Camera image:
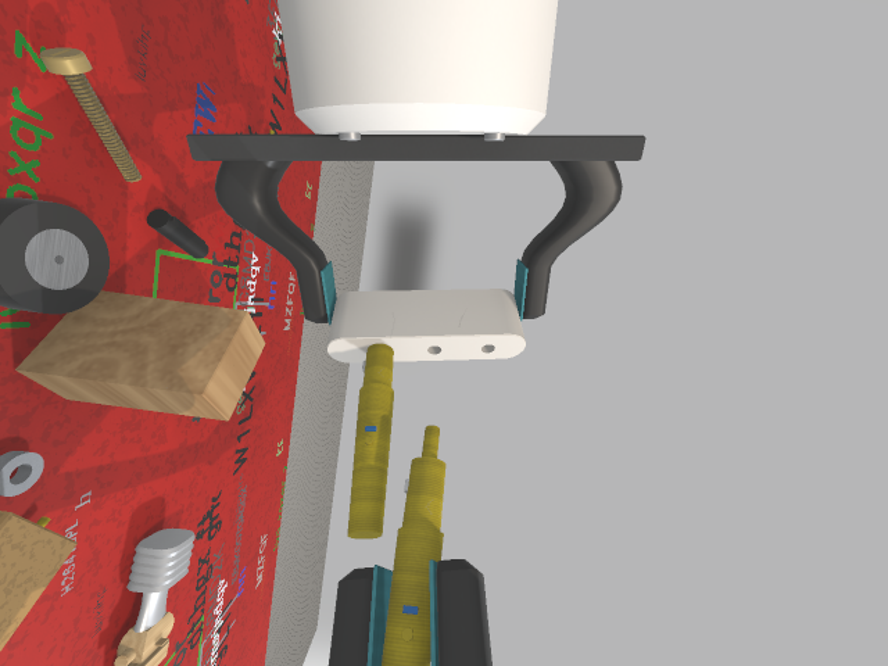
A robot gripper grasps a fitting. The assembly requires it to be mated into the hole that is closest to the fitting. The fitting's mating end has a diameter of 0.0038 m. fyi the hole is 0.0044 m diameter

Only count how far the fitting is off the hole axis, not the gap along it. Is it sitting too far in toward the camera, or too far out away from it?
Too far in toward the camera

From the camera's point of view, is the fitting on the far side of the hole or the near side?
The near side

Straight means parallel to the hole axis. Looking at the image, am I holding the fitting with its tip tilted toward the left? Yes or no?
No

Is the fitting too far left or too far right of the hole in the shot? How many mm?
Left, 1.3 mm

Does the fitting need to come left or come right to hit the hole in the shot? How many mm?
Right, 1.3 mm

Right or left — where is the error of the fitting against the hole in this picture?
Left
